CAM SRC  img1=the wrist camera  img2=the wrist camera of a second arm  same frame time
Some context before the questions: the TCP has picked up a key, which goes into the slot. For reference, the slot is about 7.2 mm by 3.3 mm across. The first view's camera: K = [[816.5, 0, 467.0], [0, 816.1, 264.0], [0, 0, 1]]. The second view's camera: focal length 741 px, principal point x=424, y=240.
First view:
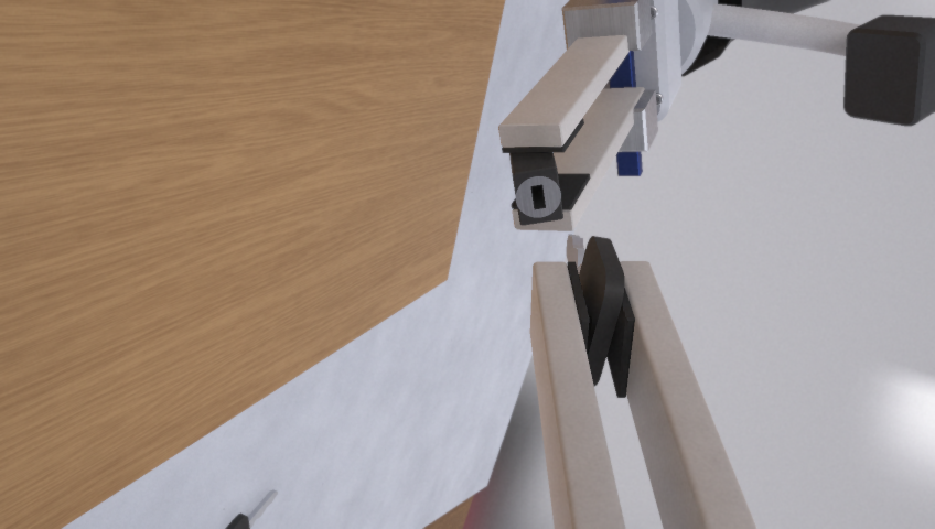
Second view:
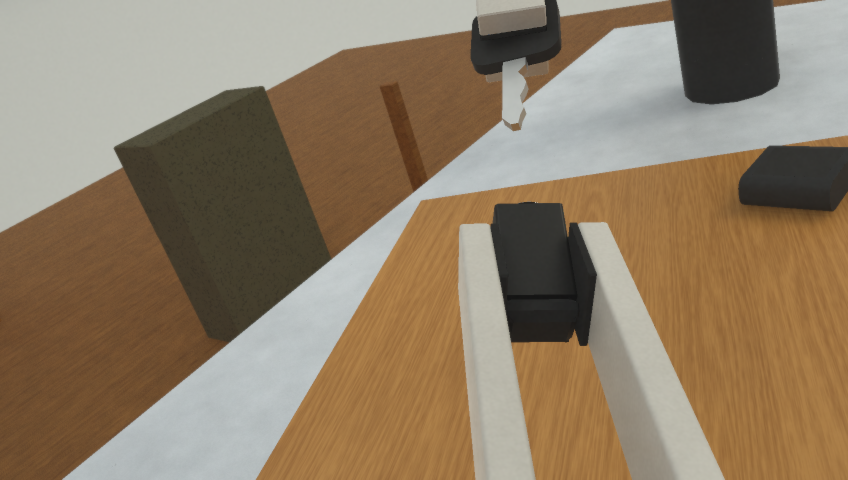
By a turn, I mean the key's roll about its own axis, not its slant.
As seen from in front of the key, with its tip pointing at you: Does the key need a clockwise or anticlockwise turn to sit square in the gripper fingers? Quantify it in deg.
10 degrees clockwise
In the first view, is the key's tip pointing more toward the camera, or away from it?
Away
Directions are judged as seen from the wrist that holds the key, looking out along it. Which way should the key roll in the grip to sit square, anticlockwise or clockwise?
Anticlockwise
